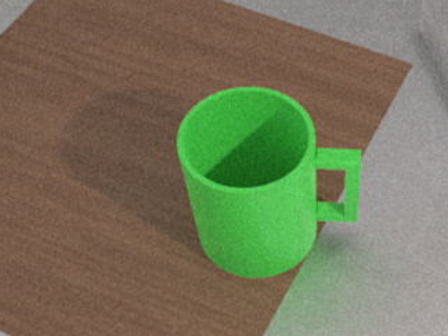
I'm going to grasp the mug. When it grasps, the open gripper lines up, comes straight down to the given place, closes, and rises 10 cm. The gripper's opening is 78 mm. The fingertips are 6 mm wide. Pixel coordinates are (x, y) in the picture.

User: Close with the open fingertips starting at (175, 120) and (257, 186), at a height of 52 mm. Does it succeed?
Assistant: Yes
